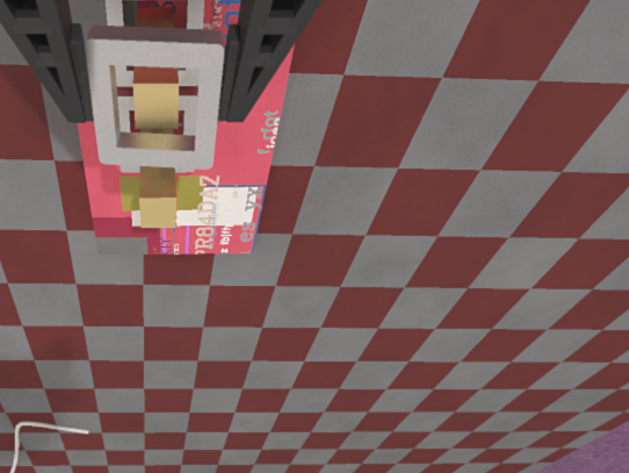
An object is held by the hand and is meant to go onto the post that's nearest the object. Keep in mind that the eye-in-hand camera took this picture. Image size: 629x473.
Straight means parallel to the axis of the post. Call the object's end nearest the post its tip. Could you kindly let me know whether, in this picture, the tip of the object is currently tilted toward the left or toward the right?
The tip is tilted toward the right.

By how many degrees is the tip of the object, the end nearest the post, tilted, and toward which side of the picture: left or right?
5° to the right

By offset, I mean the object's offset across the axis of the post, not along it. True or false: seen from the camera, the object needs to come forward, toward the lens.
False

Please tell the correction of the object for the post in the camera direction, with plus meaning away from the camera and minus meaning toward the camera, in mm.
+4.6 mm

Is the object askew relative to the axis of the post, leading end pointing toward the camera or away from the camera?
Toward

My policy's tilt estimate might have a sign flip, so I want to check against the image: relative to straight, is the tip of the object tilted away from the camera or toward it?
The tip is tilted toward the camera.
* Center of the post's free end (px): x=156, y=107
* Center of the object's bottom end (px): x=157, y=95
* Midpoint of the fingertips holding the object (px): x=156, y=113
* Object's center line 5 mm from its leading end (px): x=155, y=106
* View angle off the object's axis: 28°
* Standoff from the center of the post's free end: 3.6 mm
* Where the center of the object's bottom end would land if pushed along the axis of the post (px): x=157, y=89
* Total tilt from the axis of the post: 6°
